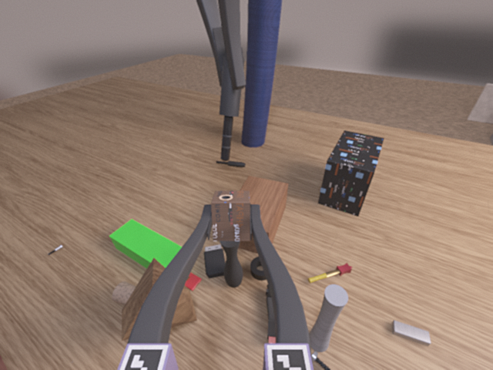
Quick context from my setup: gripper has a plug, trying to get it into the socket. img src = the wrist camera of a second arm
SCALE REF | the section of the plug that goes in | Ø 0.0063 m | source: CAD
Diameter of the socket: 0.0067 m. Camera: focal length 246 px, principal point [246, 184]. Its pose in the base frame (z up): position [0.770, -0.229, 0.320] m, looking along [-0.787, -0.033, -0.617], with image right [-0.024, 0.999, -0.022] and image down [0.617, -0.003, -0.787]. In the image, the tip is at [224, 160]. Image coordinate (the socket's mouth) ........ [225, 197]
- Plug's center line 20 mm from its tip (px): [227, 130]
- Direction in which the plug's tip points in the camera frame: [-0.12, 0.94, 0.33]
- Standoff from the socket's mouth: 28.0 mm
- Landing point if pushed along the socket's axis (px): [226, 197]
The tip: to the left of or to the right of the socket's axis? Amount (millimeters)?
0.0 mm
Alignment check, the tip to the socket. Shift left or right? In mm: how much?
0.0 mm
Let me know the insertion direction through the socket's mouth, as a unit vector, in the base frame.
[0.31, -0.01, -0.95]
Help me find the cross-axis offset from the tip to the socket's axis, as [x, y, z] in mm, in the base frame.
[0.0, 0.0, 0.0]
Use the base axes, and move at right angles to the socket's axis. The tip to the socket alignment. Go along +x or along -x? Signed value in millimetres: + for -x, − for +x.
0.0
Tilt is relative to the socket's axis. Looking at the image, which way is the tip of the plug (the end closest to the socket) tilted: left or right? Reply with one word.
left
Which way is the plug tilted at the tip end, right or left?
Left
